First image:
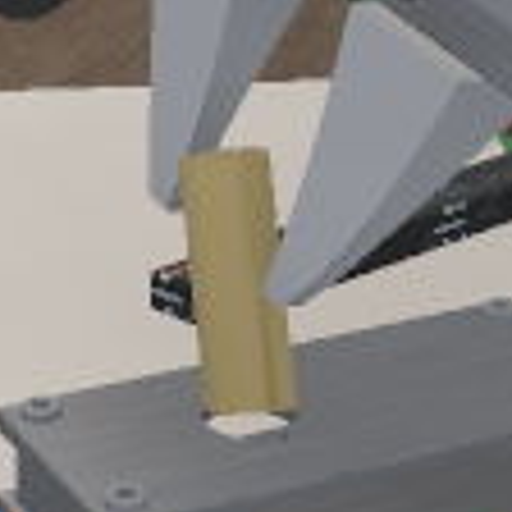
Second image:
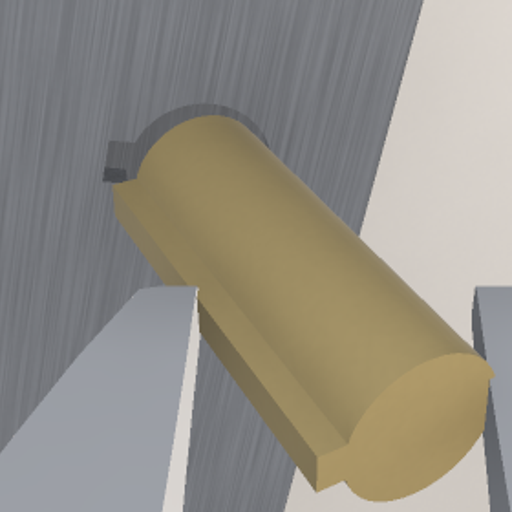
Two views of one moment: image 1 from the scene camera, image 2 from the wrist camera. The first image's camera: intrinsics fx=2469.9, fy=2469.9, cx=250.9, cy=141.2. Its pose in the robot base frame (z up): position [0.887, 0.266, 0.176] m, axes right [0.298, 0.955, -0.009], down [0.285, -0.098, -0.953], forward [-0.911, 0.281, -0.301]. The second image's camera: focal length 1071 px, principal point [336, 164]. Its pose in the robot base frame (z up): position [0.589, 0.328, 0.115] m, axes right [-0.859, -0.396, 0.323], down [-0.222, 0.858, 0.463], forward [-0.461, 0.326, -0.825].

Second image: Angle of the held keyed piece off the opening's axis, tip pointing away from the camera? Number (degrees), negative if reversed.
-8

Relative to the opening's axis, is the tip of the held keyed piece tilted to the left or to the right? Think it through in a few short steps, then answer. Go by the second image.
Tip at [199, 176]
30 mm back along its center line: [357, 355]
If it were straight, that would be at [255, 360]
The difference has a component of 101.3 px to the right
At about 12.81 px/mm, that's 101.3 / 12.81 = 7.9 mm
Its rear end leans asin(7.9 / 30) = 15° that way, so its tip points to the left
Answer: Left

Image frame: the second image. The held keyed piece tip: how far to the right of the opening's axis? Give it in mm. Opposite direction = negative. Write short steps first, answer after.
Tip at [199, 176], opening at [200, 169]
Gap along the axis ≈ 2.2 mm
Pushed straight in, it lands at [196, 167]
Its miss has a component of 2.9 px to the left
Scale that way ≈ 9.87 px/mm
Offset = 2.9 / 9.87 = 0.3 mm
Answer: -0.3

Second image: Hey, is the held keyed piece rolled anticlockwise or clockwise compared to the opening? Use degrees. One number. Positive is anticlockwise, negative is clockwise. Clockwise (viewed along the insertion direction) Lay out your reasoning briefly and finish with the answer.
Across its tip, its midline runs from [124, 197] to [270, 157]
Matched to the opening, that would run from [125, 181] to [268, 172]
So it's rolled about 13° anticlockwise
Answer: 13
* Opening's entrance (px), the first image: [249, 415]
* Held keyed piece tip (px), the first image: [249, 404]
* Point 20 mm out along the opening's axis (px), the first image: [252, 298]
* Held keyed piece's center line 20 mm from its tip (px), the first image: [235, 277]
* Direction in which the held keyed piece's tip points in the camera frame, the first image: [0.11, 0.99, 0.11]
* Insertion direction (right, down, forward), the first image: [-0.03, 0.93, 0.37]
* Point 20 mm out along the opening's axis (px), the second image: [233, 276]
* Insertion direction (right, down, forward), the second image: [-0.25, -0.46, 0.85]
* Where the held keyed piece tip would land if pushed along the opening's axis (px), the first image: [249, 416]

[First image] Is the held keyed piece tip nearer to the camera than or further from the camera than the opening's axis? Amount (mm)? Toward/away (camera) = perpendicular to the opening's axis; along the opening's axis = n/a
Nearer, 0.5 mm

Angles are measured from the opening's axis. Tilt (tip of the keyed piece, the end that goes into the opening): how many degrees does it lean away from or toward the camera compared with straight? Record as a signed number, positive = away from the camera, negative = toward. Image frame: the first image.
-15°

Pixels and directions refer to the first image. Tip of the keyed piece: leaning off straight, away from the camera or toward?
Toward
